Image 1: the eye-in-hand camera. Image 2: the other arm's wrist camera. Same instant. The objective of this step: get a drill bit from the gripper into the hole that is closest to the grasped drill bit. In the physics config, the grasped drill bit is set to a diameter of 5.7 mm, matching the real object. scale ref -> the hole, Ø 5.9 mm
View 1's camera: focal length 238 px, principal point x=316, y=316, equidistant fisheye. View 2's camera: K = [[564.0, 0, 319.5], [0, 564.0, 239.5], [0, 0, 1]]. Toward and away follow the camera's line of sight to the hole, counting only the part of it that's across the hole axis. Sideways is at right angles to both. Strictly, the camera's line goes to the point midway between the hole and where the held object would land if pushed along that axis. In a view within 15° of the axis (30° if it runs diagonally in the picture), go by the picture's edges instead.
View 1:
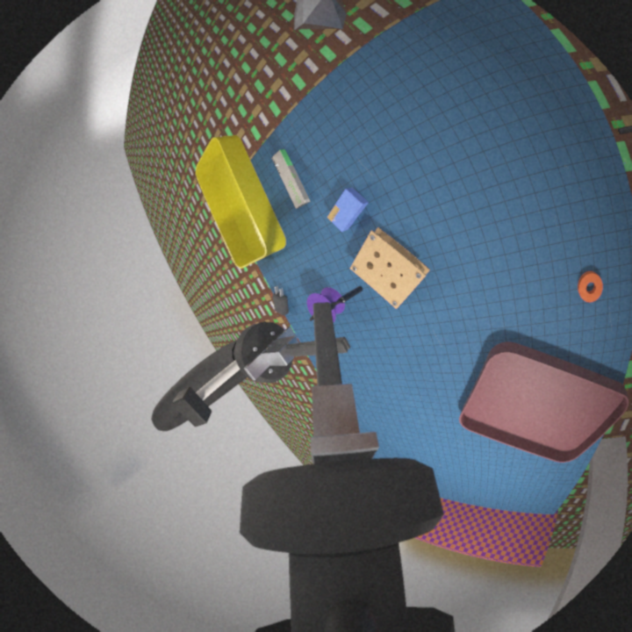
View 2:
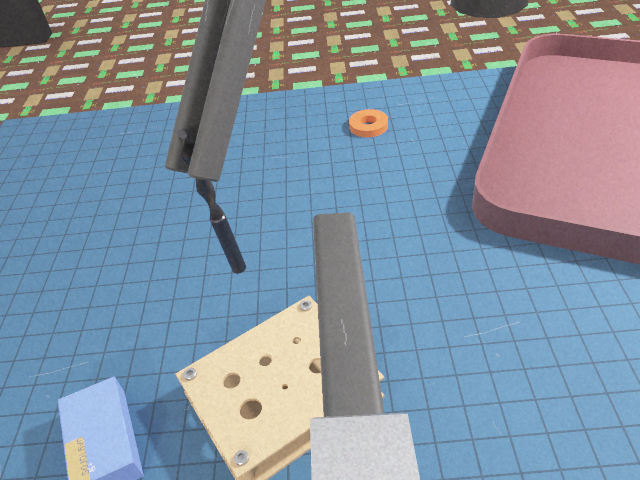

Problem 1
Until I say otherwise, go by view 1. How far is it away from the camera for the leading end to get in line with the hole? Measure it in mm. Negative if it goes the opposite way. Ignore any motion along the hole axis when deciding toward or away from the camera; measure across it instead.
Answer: 0.0
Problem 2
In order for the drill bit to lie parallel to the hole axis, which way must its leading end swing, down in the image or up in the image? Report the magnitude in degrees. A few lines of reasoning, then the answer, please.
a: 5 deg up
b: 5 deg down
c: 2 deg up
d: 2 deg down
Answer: Leading end at x=360, y=288
50 mm back along its center line: x=323, y=311
If it were straight, that would be at x=327, y=316
The difference has a component of 6.0 px up in the image
At about 1.31 px/mm, that's 6.0 / 1.31 = 4.6 mm
Its rear end leans asin(4.6 / 50) = 5° that way, so its leading end points down in the image
=> a
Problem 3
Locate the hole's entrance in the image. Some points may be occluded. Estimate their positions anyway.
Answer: x=389, y=264
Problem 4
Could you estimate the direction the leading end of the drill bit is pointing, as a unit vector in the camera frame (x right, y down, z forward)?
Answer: [0.69, -0.42, 0.59]
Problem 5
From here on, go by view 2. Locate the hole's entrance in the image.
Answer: x=264, y=359
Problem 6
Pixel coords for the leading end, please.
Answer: x=239, y=269
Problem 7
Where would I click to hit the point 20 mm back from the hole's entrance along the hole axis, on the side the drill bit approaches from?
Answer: x=257, y=334
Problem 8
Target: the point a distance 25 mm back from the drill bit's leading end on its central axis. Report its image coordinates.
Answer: x=220, y=223
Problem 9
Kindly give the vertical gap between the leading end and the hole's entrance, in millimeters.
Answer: 62.1 mm
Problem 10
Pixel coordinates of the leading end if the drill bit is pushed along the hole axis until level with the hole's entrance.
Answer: x=264, y=359
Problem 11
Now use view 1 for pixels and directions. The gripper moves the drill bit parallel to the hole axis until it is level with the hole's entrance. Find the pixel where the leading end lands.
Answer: x=389, y=264
